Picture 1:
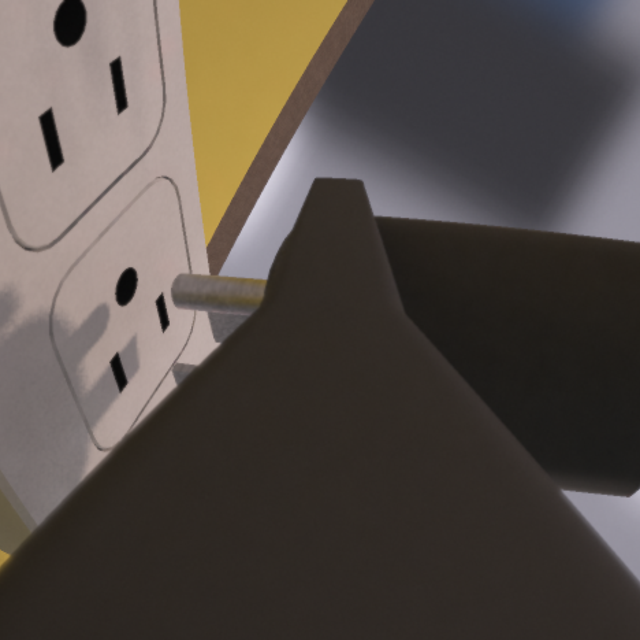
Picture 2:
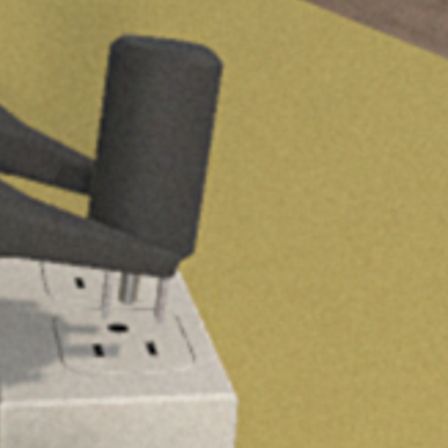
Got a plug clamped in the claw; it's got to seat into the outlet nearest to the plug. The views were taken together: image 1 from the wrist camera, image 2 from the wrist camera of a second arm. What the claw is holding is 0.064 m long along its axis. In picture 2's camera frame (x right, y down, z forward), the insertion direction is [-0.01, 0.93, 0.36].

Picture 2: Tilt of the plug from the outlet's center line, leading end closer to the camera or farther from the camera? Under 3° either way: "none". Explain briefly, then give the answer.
If it were straight, the plug would be seen about 64° from end-on
It's seen about 72° from end-on
Its tail end leans 72 - 64 = 8° farther from the camera, so its leading end points closer to the camera
Answer: Closer
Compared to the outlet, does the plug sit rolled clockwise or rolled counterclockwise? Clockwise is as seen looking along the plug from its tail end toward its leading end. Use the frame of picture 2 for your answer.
Clockwise
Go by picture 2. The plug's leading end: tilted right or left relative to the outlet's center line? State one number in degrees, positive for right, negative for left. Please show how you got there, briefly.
Leading end at [129, 309]
50 mm back along its center line: [158, 103]
If it were straight, that would be at [136, 108]
The difference has a component of 21.8 px right
At about 4.43 px/mm, that's 21.8 / 4.43 = 4.9 mm
Its tail end leans asin(4.9 / 50) = 6° that way, so its leading end points left
Answer: -6
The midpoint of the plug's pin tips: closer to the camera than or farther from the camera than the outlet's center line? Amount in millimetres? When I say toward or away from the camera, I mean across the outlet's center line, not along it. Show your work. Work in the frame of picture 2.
Picture 2: leading end at [129, 309], outlet at [121, 339]
Picture 1: leading end at [186, 324], outlet at [134, 317]
Let g be the gap along the axis, d the offset away from picture 2's camera, and s the offset to the right in picture 2
s ≈ 1.5 mm
In picture 2 it looks 7.1 mm out along the axis: 0.89 g + 0.46 d = 7.1
In picture 1 it looks 7.3 mm out along the axis: 0.87 g - 0.34 d + 0.36 s = 7.3
Solving: g = 7.9 mm, d = 0.2 mm
Answer: Farther, 0.2 mm
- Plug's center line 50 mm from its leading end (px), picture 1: [557, 364]
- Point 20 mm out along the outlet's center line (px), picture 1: [260, 356]
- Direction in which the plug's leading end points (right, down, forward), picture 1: [-0.98, -0.11, 0.16]
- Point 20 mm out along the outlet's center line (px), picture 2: [124, 263]
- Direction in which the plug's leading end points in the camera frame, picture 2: [-0.12, 0.97, 0.23]
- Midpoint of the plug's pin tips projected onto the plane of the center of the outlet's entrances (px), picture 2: [128, 339]
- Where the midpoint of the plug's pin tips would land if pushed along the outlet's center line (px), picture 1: [140, 310]
